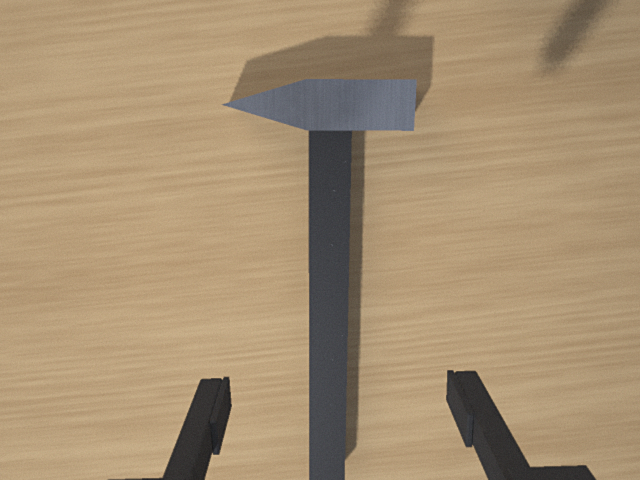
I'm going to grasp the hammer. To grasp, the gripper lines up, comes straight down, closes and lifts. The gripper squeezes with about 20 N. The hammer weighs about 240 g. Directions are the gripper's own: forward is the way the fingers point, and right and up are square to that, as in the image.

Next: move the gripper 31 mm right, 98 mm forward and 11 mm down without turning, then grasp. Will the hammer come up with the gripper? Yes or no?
No
